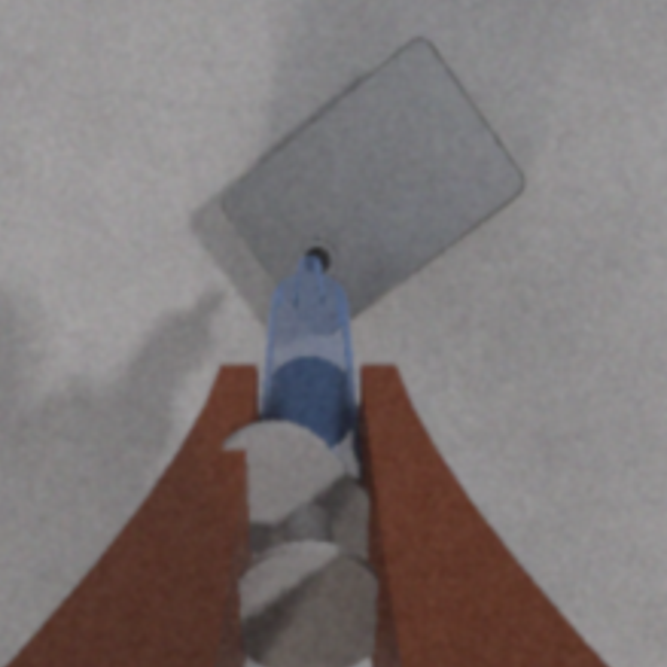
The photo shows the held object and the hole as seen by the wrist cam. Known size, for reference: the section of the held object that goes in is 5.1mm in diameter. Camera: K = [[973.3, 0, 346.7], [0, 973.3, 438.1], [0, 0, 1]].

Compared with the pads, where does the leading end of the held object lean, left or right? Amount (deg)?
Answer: 0 deg
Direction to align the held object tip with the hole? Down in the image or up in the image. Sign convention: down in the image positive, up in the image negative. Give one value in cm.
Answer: 0.0
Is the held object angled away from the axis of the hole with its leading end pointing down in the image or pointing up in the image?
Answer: Up
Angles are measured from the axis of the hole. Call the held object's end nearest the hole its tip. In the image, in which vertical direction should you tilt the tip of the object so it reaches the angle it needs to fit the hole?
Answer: Down
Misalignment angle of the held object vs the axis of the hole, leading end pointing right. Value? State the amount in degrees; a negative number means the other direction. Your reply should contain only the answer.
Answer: -11
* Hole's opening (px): (317, 260)
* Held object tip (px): (309, 266)
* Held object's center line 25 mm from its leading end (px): (309, 322)
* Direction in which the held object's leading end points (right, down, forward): [-0.03, -0.50, 0.87]
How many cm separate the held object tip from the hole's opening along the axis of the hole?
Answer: Hard to tell from nearly end-on: roughly 2.5 to 4.6 cm. A side view would settle it.
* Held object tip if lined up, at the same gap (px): (288, 268)
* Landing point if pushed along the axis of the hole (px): (335, 258)
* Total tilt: 20 deg
